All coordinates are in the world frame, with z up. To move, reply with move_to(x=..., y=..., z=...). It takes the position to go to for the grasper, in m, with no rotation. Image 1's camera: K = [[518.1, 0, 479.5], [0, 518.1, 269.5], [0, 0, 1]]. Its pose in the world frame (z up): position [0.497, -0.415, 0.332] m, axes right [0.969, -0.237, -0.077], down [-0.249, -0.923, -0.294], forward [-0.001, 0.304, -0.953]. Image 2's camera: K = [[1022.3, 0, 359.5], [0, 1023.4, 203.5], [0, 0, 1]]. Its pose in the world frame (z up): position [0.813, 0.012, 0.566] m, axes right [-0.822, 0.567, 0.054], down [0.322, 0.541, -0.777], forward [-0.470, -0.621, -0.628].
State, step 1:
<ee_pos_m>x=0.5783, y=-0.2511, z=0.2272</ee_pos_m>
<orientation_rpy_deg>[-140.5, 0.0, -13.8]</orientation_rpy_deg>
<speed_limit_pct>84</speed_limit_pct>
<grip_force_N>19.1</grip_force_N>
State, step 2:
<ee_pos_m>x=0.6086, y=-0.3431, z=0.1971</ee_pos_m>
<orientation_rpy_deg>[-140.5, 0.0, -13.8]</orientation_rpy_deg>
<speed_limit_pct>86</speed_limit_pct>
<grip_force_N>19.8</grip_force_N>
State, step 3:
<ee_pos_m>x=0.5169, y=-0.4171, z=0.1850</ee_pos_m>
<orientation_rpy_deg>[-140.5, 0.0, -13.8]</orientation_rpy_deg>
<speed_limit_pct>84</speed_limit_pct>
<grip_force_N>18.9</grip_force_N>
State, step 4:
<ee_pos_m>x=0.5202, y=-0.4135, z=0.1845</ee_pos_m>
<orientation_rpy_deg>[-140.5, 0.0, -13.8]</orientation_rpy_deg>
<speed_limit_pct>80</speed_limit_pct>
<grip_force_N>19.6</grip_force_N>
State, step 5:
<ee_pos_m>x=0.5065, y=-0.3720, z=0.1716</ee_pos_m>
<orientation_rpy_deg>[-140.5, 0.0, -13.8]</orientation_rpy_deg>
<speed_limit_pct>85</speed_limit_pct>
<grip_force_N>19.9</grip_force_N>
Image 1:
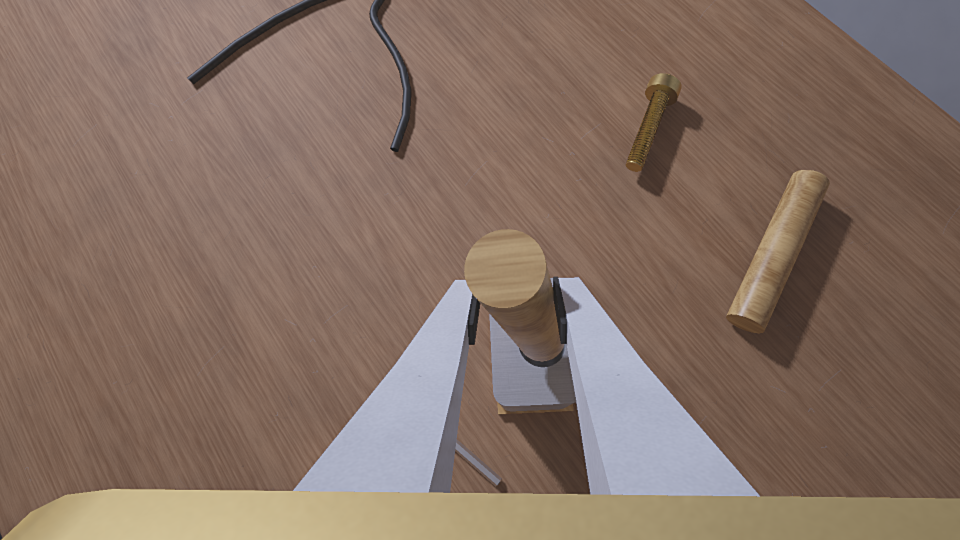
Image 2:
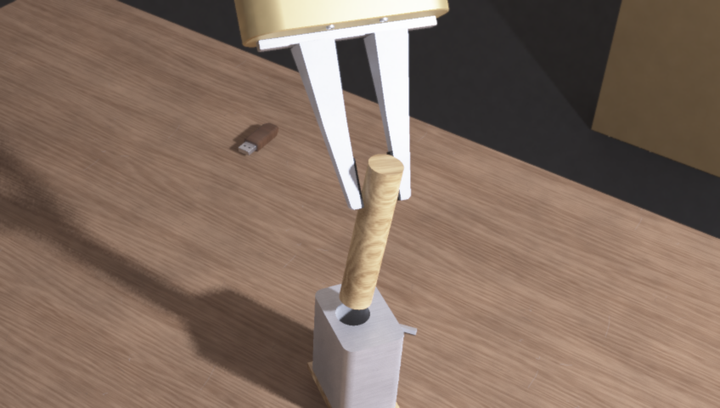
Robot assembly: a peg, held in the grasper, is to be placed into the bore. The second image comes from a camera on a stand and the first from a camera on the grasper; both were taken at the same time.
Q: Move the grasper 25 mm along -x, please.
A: move_to(x=0.4815, y=-0.3720, z=0.1716)
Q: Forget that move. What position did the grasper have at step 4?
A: x=0.5202, y=-0.4135, z=0.1845
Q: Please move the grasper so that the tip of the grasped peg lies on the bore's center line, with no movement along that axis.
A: move_to(x=0.5073, y=-0.3727, z=0.1716)
